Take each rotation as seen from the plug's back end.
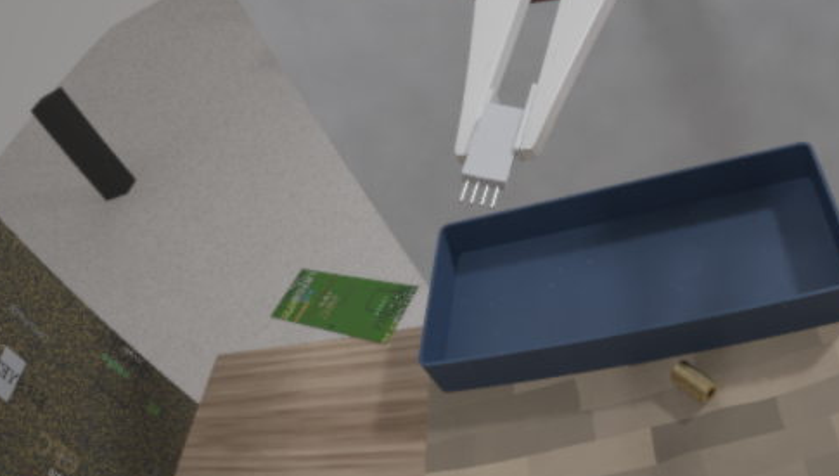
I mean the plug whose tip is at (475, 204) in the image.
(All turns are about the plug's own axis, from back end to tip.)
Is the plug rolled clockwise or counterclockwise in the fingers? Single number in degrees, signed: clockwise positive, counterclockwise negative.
-22
